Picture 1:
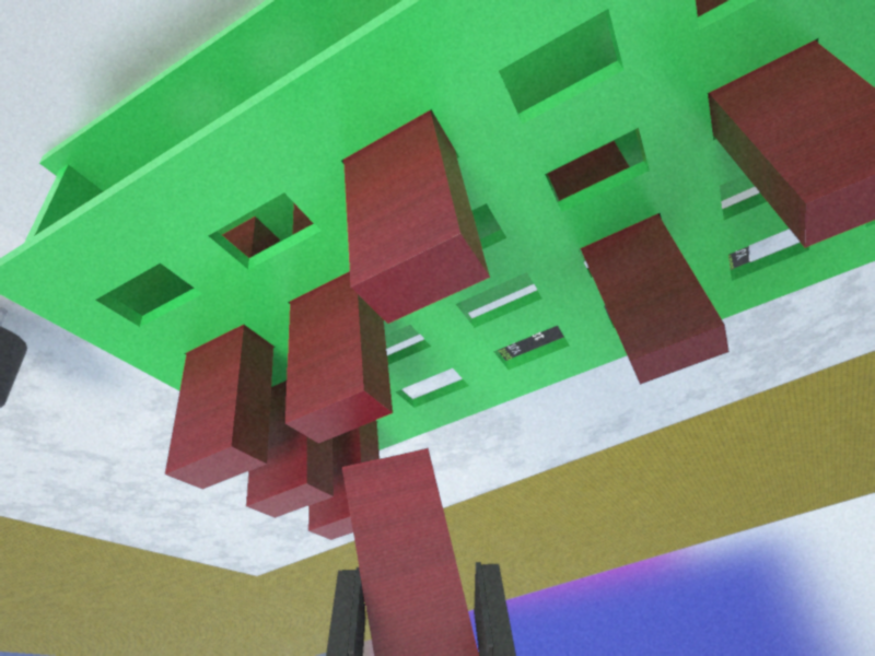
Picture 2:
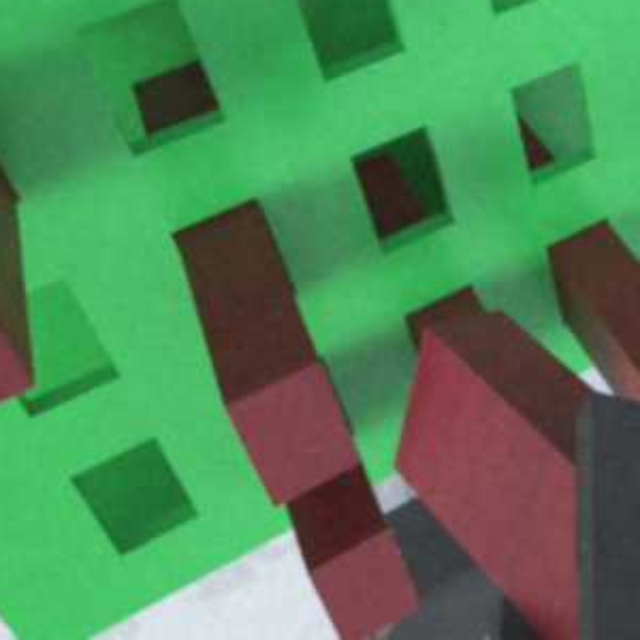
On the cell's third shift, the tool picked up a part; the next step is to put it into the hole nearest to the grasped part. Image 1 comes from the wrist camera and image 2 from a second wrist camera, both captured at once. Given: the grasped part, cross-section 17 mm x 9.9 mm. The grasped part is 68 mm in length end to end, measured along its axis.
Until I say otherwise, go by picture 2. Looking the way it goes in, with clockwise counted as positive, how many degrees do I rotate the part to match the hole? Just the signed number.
-29

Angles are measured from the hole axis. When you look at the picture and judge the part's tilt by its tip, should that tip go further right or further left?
The tip should go further right.

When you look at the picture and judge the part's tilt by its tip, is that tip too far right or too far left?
The tip is too far left.
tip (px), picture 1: (386, 463)
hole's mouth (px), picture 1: (390, 349)
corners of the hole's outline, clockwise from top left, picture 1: (347, 352), (410, 324), (431, 346), (371, 372)
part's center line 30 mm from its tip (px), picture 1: (420, 627)
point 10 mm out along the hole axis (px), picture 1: (393, 383)
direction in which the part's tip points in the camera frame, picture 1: [-0.24, -0.87, 0.44]
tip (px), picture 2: (446, 386)
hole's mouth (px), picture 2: (405, 191)
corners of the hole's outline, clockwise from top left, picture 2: (349, 157), (427, 124), (455, 222), (383, 256)
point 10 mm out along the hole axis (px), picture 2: (431, 234)
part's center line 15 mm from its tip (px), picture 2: (531, 470)
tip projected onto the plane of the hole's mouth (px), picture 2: (356, 213)
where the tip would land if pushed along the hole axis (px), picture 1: (375, 335)

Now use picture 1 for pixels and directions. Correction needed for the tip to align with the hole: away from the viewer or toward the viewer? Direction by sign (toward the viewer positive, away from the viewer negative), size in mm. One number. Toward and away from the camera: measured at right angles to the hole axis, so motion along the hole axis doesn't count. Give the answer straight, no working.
-5.9
